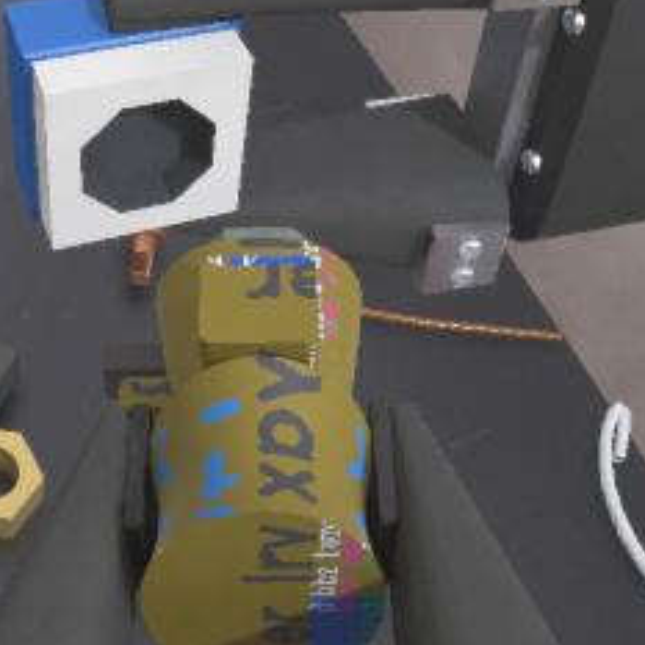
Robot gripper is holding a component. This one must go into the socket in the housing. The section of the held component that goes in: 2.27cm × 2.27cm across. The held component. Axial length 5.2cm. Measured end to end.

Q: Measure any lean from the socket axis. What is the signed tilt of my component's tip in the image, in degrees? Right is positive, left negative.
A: 19.5°
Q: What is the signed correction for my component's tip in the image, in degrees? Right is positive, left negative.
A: -19.5°
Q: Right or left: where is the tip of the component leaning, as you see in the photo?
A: right
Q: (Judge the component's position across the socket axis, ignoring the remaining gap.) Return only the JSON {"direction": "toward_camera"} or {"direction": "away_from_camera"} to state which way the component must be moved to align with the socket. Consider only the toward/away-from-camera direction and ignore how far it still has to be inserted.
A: {"direction": "away_from_camera"}
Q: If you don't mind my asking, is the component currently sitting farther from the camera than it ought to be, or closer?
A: closer
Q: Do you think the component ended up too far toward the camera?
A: Yes
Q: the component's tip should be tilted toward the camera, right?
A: yes
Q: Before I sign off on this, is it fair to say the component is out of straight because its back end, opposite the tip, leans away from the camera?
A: No
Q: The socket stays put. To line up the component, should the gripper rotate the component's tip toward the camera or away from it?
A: Rotate the tip 10.5° toward the camera.
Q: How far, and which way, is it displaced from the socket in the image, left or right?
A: 6.5 mm right
